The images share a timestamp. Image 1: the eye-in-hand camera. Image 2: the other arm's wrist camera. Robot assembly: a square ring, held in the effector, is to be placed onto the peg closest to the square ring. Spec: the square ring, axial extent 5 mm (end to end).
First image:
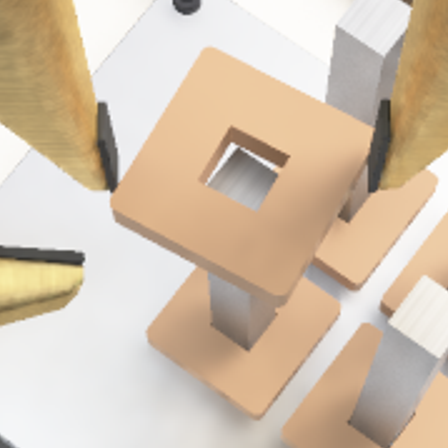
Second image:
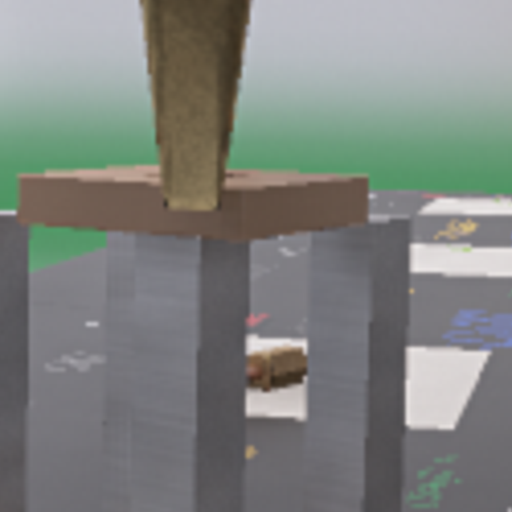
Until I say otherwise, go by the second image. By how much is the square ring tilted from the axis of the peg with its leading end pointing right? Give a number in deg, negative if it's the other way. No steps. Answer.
0

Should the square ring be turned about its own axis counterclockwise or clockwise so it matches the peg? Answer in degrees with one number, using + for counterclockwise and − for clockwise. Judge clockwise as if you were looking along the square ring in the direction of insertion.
-7

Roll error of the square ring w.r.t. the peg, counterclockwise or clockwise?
counterclockwise

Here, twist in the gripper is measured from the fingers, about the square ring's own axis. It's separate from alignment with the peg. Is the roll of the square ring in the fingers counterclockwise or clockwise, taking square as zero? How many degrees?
29° clockwise

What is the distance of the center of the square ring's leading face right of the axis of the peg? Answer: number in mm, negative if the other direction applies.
0
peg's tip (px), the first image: (243, 185)
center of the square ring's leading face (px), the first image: (243, 184)
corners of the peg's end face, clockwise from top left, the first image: (237, 146), (286, 179), (250, 226), (200, 191)
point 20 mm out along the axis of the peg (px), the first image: (243, 111)
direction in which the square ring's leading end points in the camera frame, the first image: [0.02, 0.19, 0.98]
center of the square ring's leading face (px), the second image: (195, 223)
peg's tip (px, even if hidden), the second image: (193, 232)
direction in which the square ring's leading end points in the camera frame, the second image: [-0.02, 0.99, 0.12]
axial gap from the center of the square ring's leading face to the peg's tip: 1 mm
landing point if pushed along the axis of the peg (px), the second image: (195, 232)
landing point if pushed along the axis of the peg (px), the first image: (243, 187)
